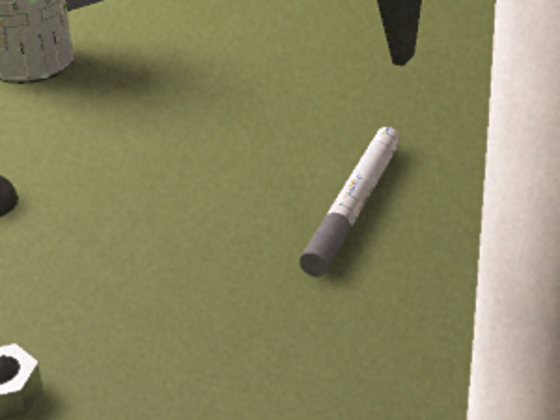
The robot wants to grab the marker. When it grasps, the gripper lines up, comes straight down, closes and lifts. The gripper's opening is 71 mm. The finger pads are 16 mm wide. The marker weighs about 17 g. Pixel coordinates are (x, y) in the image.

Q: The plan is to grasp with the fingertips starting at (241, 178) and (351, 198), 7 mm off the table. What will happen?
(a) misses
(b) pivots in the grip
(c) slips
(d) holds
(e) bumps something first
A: e
